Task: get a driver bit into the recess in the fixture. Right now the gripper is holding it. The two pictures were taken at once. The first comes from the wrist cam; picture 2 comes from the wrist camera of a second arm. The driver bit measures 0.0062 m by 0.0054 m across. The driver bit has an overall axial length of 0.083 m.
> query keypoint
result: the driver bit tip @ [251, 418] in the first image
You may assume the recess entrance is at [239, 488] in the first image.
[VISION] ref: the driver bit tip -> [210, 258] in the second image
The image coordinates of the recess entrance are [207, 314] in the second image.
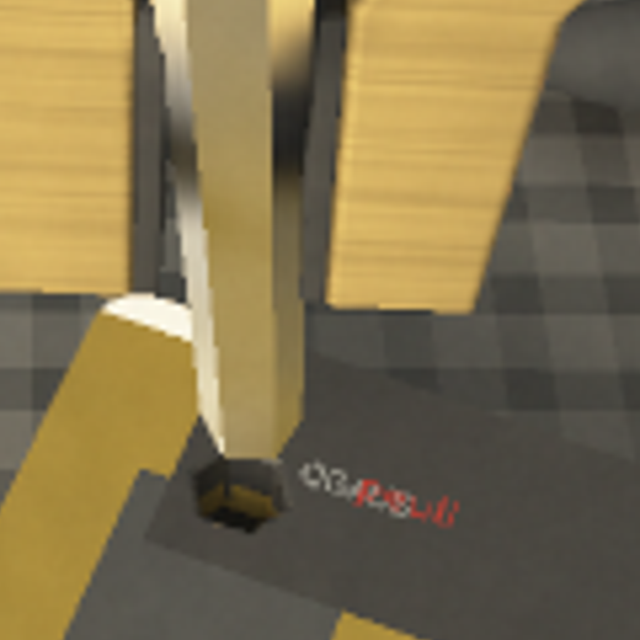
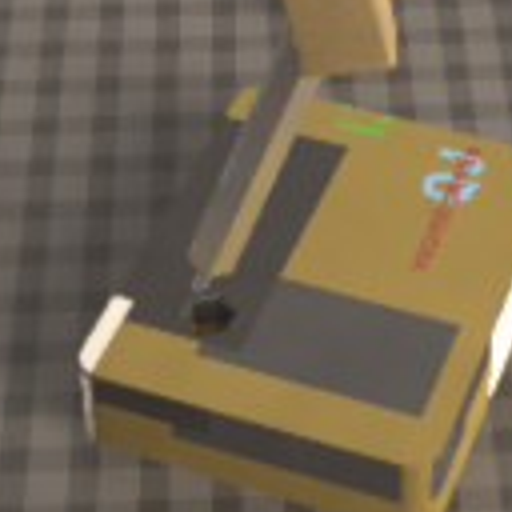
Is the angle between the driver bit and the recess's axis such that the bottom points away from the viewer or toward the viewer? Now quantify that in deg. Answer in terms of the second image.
Away, 8 deg
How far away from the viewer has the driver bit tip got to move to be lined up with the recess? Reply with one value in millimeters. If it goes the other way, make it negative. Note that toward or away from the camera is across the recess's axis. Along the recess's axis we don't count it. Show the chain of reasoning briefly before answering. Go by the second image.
The second image: bottom at [210, 258], recess at [207, 314]
The first image: bottom at [251, 418], recess at [239, 488]
Let g be the gap along the axis, d the offset away from the second image's camera, and s the offset to the right in the second image
s ≈ 0.7 mm
In the second image it looks 6.5 mm out along the axis: 0.7 g + 0.71 d = 6.5
In the first image it looks 0.0 mm across the axis (right is positive): 0.97 d + 0.23 s = 0.0
Solving: g = 9.5 mm, d = -0.2 mm
Final answer: 0.2
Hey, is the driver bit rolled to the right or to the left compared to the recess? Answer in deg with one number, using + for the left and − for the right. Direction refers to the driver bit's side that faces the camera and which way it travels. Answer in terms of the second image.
-18
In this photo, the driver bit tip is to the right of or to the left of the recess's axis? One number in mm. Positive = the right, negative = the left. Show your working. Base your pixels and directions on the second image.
Bottom at [210, 258], recess at [207, 314]
Gap along the axis ≈ 9.4 mm
Pushed straight in, it lands at [213, 315]
Its miss has a component of 5.5 px to the right
Scale that way ≈ 8.08 px/mm
Offset = 5.5 / 8.08 = 0.7 mm
Final answer: 0.7
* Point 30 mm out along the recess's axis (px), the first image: [287, 206]
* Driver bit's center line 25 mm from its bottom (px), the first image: [246, 300]
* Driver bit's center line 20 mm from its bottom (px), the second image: [259, 151]
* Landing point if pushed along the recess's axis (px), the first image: [238, 496]
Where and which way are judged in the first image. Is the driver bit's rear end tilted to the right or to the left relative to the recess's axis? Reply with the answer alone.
Left
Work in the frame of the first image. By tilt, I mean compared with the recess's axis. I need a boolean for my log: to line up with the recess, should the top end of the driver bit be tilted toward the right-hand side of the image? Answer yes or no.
yes
